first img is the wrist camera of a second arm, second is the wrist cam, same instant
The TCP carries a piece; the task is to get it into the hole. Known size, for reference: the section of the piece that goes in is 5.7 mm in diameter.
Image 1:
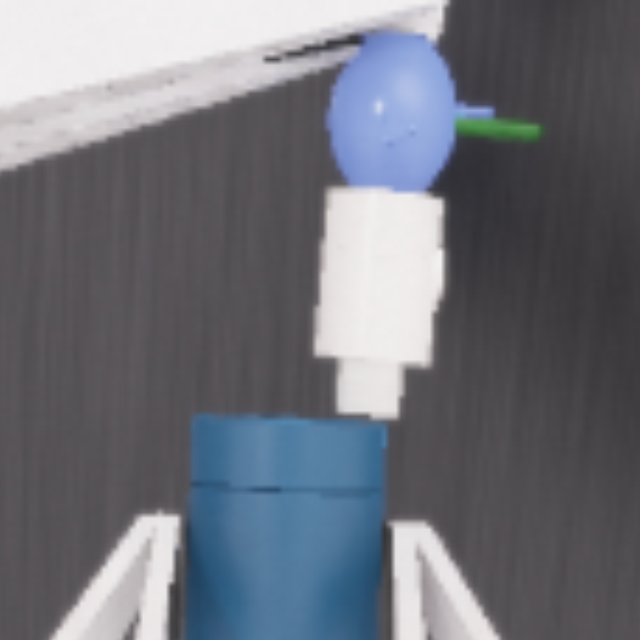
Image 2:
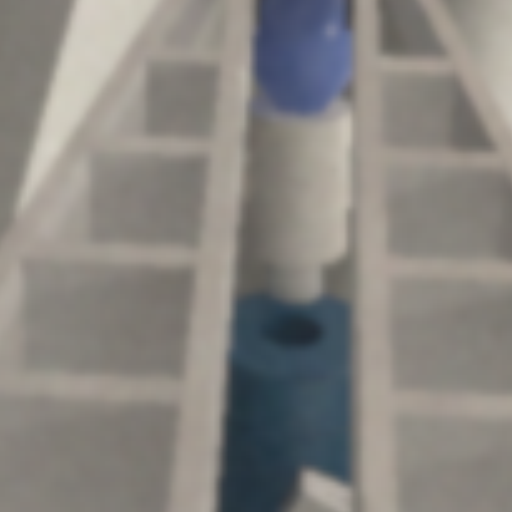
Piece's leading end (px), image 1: [366, 414]
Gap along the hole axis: 0.6 mm
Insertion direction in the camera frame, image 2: [-0.03, 0.98, 0.20]
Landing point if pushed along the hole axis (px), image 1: [366, 421]
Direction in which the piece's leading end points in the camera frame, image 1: [-0.09, 1.00, 0.00]
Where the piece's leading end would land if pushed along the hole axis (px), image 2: [293, 296]
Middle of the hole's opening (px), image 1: [289, 418]

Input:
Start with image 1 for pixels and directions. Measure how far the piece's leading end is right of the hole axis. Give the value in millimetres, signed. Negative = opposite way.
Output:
6.9

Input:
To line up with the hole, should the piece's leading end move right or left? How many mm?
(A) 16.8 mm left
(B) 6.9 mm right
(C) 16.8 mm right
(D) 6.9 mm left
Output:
D
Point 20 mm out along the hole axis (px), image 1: [298, 193]
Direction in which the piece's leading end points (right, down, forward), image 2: [-0.03, 0.99, 0.15]
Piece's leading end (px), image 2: [293, 290]
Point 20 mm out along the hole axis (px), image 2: [299, 137]
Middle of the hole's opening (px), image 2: [292, 330]
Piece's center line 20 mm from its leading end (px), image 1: [386, 190]

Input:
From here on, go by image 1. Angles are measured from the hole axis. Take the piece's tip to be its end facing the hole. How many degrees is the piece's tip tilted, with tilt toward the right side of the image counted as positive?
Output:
-3°

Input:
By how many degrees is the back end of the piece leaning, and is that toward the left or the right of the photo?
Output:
3°, toward the right.
